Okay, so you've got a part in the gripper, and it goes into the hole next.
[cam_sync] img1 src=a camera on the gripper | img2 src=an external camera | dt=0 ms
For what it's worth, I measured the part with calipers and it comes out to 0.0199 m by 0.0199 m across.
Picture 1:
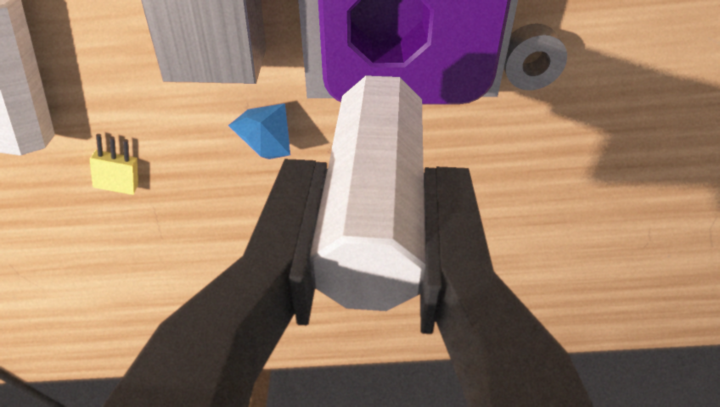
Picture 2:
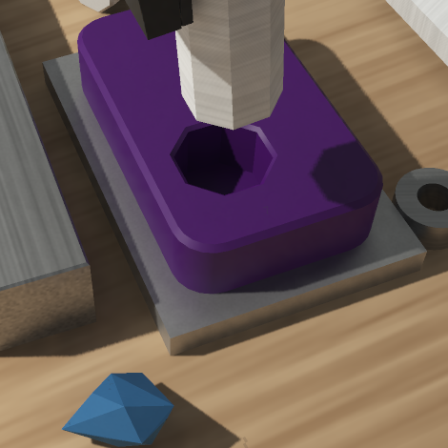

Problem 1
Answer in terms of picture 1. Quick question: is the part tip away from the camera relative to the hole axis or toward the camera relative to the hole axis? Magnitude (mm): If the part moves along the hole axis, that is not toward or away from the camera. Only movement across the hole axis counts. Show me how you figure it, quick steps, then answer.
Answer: Picture 1: tip at (381, 110), hole at (389, 28)
Picture 2: tip at (232, 94), hole at (223, 154)
Let g be the gap along the axis, d the offset away from picture 1's camera, and s the offset to the right in picture 1
s ≈ -4.3 mm
In picture 1 it looks 19.3 mm out along the axis: 0.41 g + 0.91 d + 0.03 s = 19.3
In picture 2 it looks 12.9 mm out along the axis: 0.68 g - 0.61 d + 0.41 s = 12.9
Solving: g = 29.0 mm, d = 8.3 mm
Answer: Away, 8.3 mm

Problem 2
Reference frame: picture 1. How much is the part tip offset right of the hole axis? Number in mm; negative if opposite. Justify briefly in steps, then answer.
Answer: Tip at (381, 110), hole at (389, 28)
Gap along the axis ≈ 29.1 mm
Pushed straight in, it lands at (377, 57)
Its miss has a component of 14.9 px left
Scale that way ≈ 3.43 px/mm
Offset = 14.9 / 3.43 = 4.3 mm
Answer: -4.3

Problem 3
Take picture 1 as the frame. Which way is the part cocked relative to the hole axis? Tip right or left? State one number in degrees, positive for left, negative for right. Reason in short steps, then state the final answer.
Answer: Tip at (381, 110)
50 mm back along its center line: (368, 257)
If it were straight, that would be at (393, 258)
The difference has a component of 24.2 px left
At about 5.45 px/mm, that's 24.2 / 5.45 = 4.4 mm
Its back end leans asin(4.4 / 50) = 5° that way, so its tip points right
Answer: -5

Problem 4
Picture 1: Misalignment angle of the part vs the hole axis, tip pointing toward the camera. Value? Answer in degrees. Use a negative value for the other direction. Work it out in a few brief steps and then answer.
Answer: If it were straight, the part would be seen about 33° from end-on
It's seen about 32° from end-on
Its back end leans 33 - 32 = 1° toward the camera, so its tip points away from the camera
Answer: -1
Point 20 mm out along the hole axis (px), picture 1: (393, 61)
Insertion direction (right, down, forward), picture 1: [-0.01, -0.68, 0.73]
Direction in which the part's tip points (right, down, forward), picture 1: [0.08, -0.68, 0.73]
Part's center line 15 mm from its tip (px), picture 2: (230, 42)
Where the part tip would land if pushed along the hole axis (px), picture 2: (225, 183)
